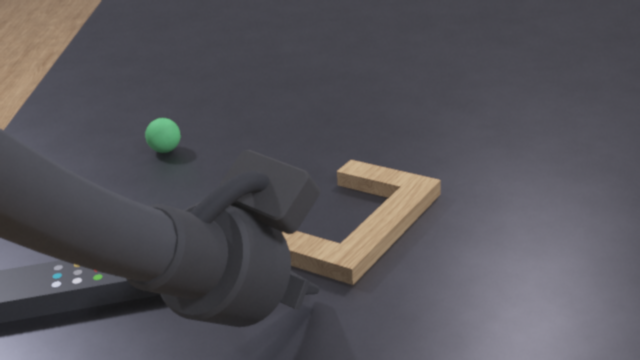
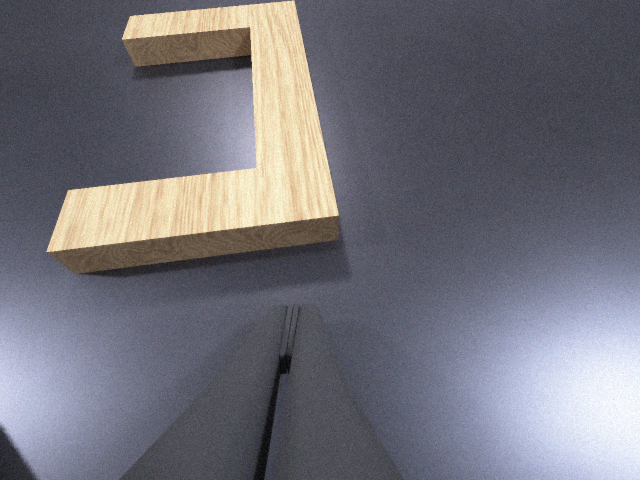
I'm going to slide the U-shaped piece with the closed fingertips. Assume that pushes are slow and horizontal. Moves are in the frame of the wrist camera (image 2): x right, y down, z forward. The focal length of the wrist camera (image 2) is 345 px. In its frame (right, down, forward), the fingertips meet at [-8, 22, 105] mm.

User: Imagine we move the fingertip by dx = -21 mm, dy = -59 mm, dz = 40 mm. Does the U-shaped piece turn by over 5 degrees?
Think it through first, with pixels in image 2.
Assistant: The push goes from [294, 311] to [251, 149].
In image 2, it goes mostly up.
The center of mass is at [237, 100]. Projected to the push's height, it's at [236, 96].
The push's line passes through the center of mass.
Pushing up, through the center of mass, slides it with almost no turn.
Answer: No.
